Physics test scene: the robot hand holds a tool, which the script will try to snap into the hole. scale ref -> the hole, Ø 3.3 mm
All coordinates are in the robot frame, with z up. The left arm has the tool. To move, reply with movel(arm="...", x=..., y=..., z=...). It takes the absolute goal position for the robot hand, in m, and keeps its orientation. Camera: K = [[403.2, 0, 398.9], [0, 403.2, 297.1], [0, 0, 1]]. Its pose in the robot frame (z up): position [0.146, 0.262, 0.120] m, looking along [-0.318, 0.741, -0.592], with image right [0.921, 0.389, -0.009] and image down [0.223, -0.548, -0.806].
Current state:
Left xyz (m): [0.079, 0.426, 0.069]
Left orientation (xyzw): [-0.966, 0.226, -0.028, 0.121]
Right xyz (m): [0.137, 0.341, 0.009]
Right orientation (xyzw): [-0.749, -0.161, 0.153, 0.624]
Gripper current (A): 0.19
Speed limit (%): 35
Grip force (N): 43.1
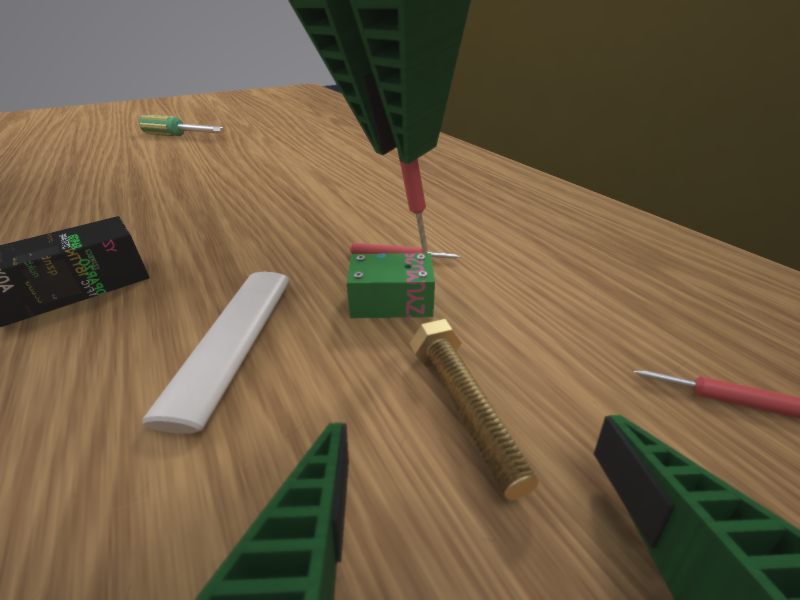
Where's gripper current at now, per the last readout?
0.19 A
